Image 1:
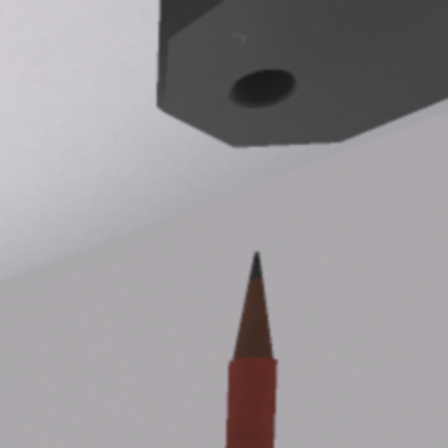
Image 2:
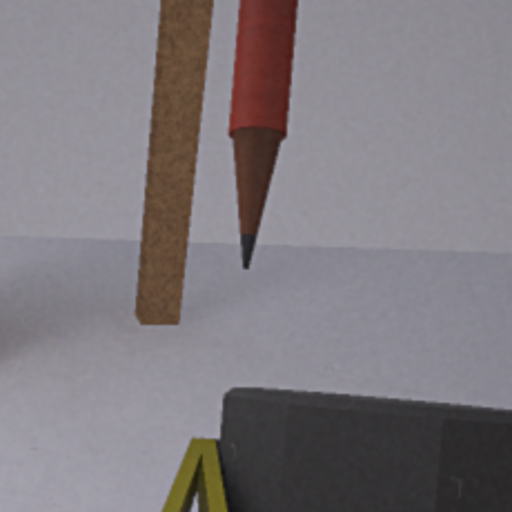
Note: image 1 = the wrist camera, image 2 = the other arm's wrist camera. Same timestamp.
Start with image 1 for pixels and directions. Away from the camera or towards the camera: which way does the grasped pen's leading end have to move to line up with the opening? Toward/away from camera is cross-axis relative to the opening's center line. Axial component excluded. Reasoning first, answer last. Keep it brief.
Image 1: leading end at x=256, y=252, opening at x=262, y=89
Image 2: leading end at x=245, y=268, opening at x=335, y=394
Let g be the gap along the axis, d the offset away from image 1's camera, and s the offset to the right in image 1
s ≈ 0.0 mm
In image 1 it looks 25.0 mm out along the axis: 0.87 g + 0.49 d = 25.0
In image 2 it looks -14.2 mm across the axis (right is positive): -0.72 d + 0.7 s = -14.2
Solving: g = 17.6 mm, d = 19.7 mm
Answer: towards
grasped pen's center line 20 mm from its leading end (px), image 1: x=252, y=364
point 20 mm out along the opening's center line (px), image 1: x=257, y=225
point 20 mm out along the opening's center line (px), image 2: x=346, y=270
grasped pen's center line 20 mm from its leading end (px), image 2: x=257, y=132
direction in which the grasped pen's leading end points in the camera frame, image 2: [-0.08, 1.00, 0.02]
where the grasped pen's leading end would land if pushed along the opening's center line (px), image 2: x=235, y=387
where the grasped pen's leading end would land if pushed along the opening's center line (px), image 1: x=260, y=152
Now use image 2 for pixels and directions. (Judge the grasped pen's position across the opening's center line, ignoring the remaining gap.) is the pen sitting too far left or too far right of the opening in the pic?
too far left
